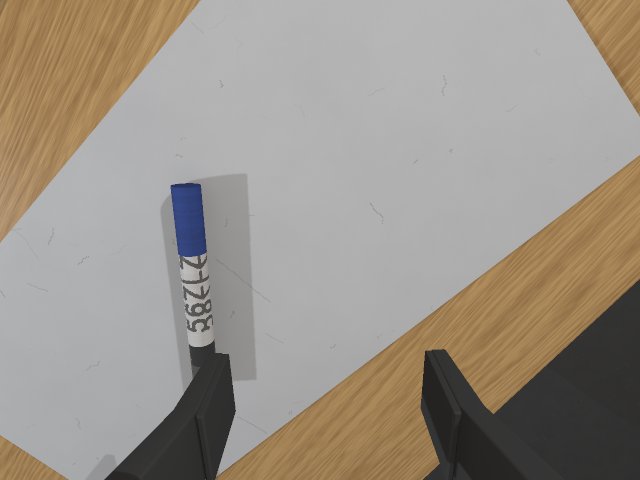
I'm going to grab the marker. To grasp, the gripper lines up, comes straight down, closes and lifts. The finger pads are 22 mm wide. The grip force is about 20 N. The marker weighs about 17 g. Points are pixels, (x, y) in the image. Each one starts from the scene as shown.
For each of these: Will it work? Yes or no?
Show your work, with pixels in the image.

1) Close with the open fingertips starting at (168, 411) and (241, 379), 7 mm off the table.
Way in: clear.
The fingers overlap it by 9 mm from their tips.
They meet a corner or a slope.
That's too steep for friction to hold.
Answer: No

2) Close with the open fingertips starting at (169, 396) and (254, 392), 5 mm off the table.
Way in: clear.
The fingers overlap it by 11 mm from their tips.
Width at the pads: 15 mm
Once gripped, the pads press on it head-on.
Weight: about 17 g
Center of mass: (197, 296), 69 mm horizontally from the middle of where it's gripped
The pads can hold that.
Answer: Yes

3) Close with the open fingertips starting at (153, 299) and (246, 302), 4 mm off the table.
Way in: clear.
The fingers overlap it by 13 mm from their tips.
Width at the pads: 15 mm
Once gripped, the pads press on it head-on.
Weight: about 17 g
Center of mass: (197, 296), 5 mm horizontally from the middle of where it's gripped
The pads can hold that.
Answer: Yes

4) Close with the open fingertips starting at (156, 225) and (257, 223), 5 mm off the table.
Way in: clear.
The fingers overlap it by 11 mm from their tips.
Width at the pads: 18 mm
Once gripped, the pads press on it head-on.
Weight: about 17 g
Center of mass: (197, 296), 46 mm horizontally from the middle of where it's gripped
The pads can hold that.
Answer: Yes

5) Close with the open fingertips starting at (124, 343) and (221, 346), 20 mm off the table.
Way in: clear.
Between the pads: nothing. They close 4 mm short of it.
Answer: No

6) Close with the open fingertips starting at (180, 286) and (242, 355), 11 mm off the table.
Way in: a finger hits the marker at (190, 279).
Answer: No
